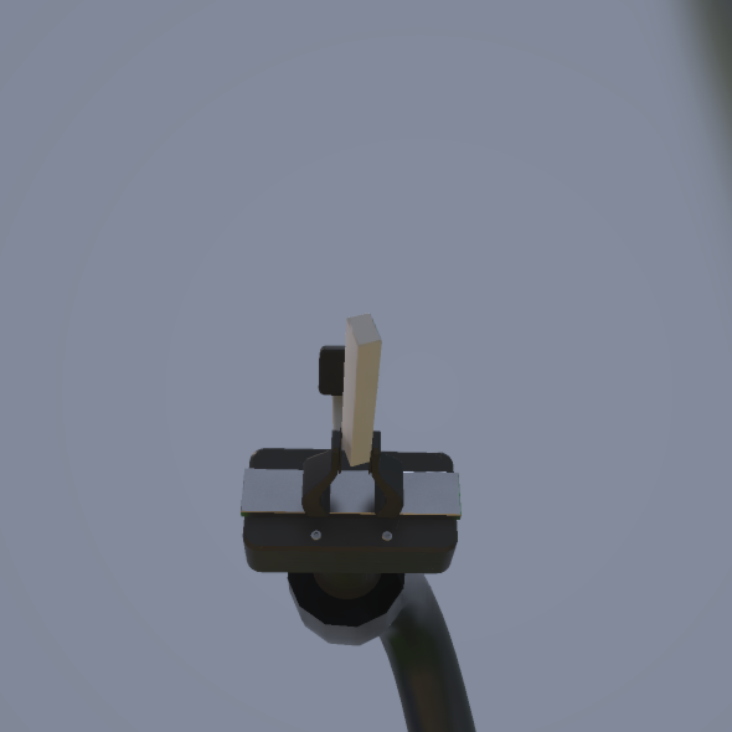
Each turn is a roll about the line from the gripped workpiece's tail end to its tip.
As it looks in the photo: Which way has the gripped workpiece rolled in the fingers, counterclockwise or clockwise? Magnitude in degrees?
Counterclockwise, 19°

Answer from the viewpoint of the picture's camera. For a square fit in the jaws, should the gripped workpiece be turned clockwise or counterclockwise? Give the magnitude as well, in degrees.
Clockwise, 19°

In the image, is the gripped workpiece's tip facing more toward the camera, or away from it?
Toward

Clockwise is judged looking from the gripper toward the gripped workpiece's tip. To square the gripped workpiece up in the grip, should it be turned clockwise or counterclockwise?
Counterclockwise
